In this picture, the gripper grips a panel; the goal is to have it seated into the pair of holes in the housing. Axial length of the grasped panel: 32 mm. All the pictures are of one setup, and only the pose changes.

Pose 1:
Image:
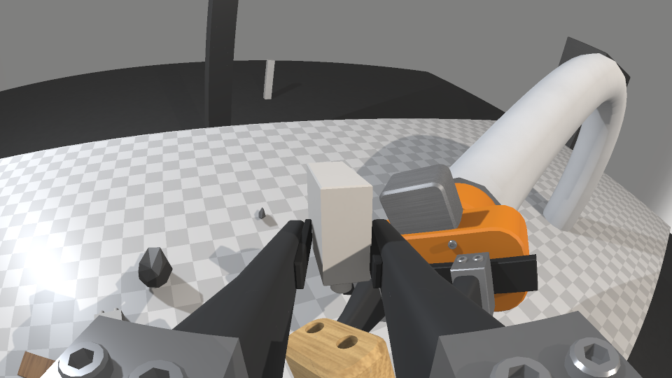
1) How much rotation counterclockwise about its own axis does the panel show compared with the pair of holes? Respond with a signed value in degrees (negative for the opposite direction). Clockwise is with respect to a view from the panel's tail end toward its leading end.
-31
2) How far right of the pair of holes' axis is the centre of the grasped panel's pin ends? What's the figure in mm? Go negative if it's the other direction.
+7.7

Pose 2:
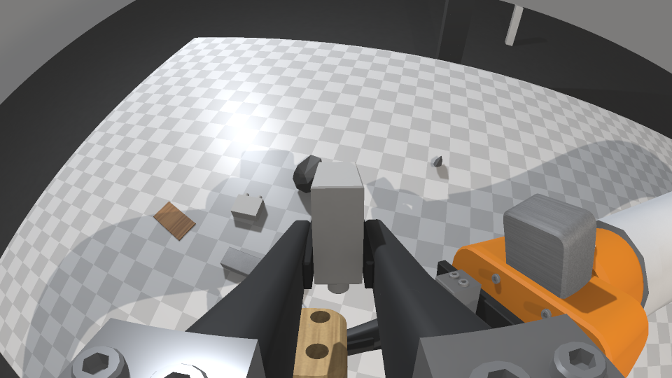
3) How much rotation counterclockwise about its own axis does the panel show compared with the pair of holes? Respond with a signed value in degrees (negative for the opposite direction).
+1
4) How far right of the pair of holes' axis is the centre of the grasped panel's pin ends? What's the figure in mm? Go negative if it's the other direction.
+6.6

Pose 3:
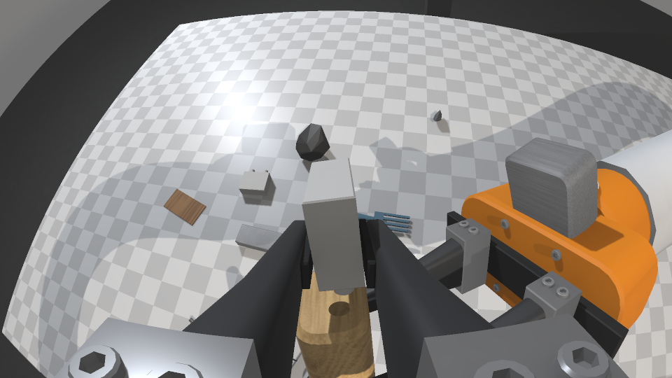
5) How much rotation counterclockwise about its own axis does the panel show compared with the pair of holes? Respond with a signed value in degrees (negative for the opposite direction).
0
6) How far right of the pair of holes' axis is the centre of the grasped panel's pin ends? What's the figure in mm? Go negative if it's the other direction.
+2.3

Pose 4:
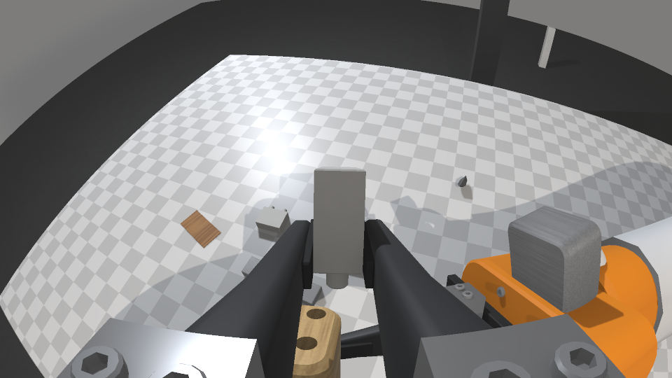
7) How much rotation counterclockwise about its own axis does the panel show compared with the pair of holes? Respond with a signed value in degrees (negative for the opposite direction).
+7
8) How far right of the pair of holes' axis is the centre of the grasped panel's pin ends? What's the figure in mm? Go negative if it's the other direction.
+8.3

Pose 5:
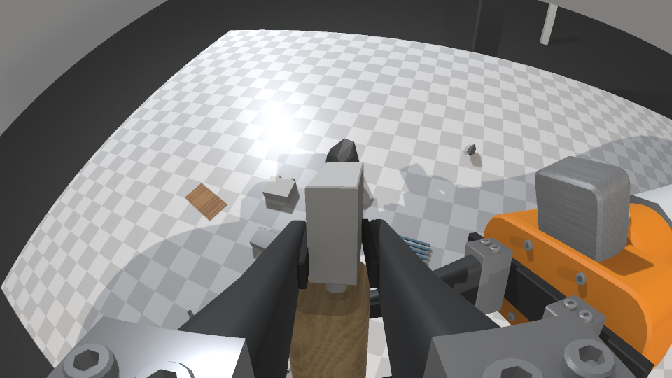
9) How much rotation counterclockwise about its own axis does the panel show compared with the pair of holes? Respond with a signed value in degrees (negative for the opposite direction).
0
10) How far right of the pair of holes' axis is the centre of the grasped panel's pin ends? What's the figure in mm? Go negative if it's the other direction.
-0.2

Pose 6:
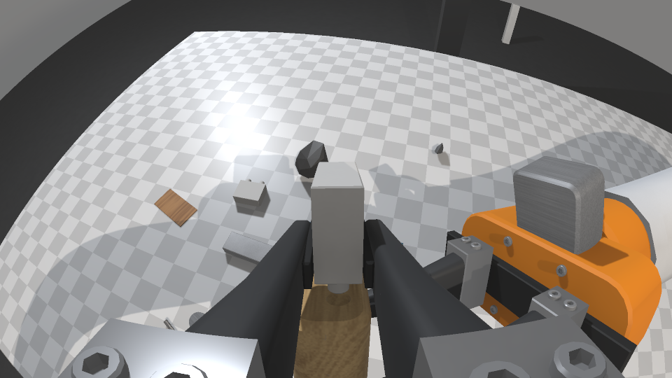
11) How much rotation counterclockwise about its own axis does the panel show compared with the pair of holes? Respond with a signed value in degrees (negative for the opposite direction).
0
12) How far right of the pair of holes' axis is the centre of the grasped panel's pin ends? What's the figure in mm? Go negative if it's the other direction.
0.0

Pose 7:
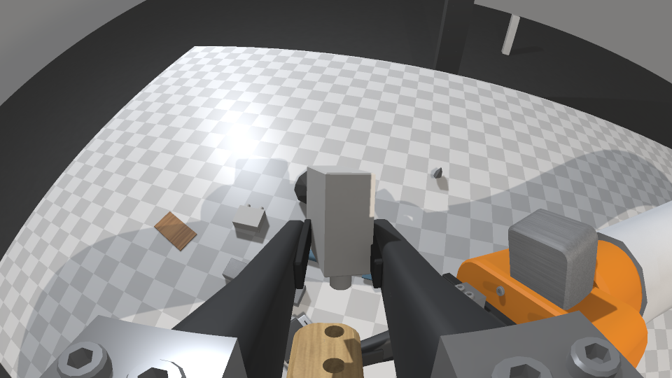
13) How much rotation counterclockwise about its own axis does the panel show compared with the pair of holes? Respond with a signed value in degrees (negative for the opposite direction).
+13

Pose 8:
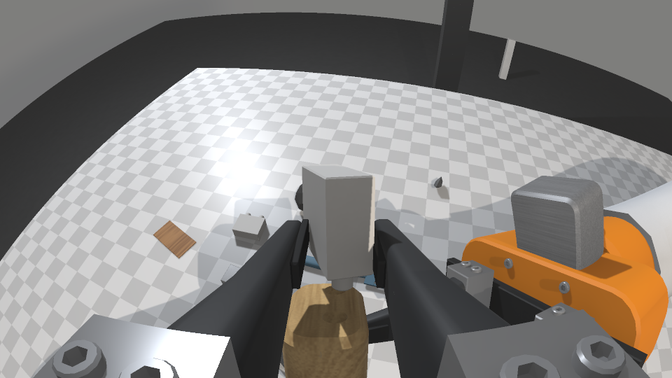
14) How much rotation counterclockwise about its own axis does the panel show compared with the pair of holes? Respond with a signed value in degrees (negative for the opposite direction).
+16
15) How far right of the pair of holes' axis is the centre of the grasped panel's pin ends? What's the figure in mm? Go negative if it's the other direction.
-0.1
